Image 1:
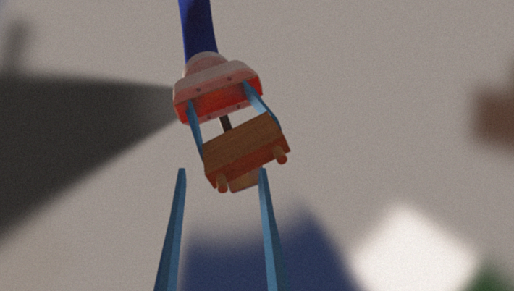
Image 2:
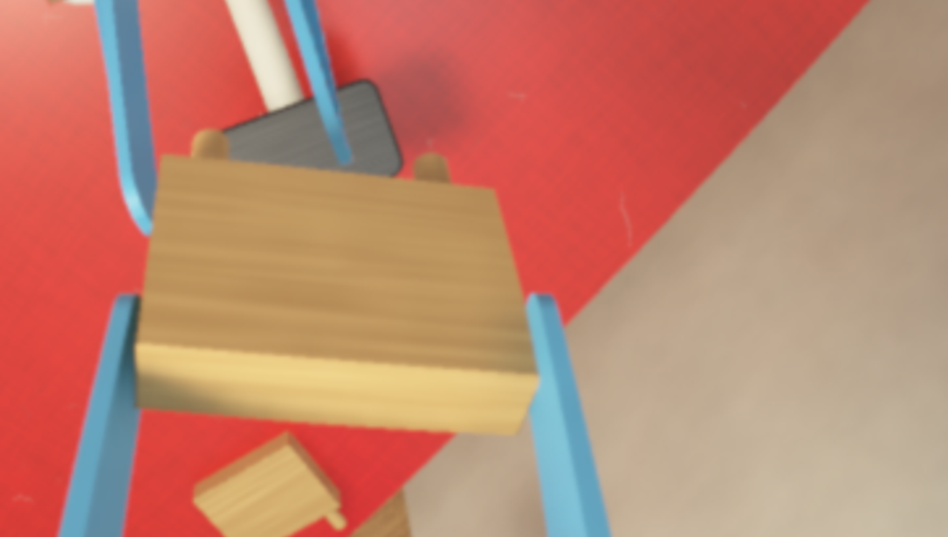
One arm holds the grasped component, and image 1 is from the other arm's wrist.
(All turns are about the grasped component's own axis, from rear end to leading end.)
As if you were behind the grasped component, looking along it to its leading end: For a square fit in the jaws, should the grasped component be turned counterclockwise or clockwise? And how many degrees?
counterclockwise, 10 degrees
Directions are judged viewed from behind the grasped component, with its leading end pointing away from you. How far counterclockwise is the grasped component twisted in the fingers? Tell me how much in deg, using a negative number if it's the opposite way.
-10
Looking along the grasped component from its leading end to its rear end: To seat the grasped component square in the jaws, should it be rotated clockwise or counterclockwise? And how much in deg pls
clockwise, 10 degrees
